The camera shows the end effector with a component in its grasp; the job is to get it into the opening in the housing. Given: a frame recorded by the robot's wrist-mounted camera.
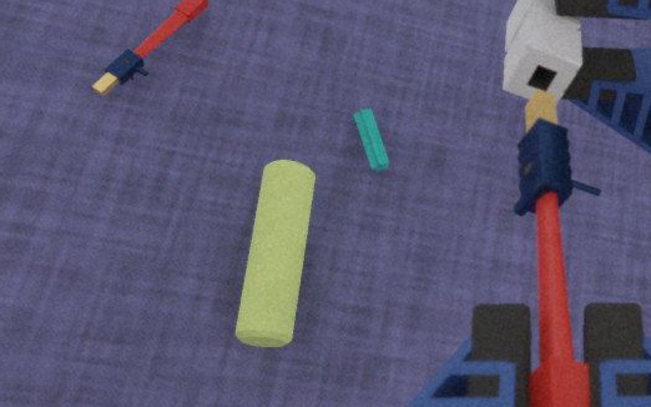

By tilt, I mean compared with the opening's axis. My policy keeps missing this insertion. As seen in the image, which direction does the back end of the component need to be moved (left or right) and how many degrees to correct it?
Left, 3 degrees
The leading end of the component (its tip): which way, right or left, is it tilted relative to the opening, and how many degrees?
Left, 3°
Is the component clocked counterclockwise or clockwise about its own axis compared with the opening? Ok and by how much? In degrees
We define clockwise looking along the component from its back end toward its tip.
Clockwise, 5 degrees
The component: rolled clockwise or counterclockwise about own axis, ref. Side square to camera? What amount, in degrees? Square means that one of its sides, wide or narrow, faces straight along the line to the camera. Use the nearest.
Clockwise, 32 degrees
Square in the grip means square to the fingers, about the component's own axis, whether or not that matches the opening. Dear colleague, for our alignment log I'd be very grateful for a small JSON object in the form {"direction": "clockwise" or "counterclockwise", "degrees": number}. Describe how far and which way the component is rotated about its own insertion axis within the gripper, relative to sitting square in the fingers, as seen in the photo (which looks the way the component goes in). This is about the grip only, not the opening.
{"direction": "clockwise", "degrees": 31}
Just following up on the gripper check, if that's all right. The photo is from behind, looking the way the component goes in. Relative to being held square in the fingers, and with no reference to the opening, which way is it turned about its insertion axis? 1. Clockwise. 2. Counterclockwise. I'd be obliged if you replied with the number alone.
1
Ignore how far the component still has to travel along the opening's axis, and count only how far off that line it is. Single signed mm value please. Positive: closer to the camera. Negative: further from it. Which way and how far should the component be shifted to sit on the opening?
-4
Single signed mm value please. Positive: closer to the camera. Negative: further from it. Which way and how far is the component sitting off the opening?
4
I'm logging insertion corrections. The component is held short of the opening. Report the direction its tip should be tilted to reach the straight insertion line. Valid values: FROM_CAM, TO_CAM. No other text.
FROM_CAM
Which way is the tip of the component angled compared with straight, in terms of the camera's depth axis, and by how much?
Toward the camera, 2°
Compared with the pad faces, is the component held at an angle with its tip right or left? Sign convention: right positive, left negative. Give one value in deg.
-3
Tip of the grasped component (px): (540, 100)
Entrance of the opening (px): (542, 78)
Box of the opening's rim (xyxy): [526, 64, 558, 92]
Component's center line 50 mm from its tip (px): (555, 351)
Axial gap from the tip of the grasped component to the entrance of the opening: 1.0 cm
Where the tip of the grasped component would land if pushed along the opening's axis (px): (540, 63)
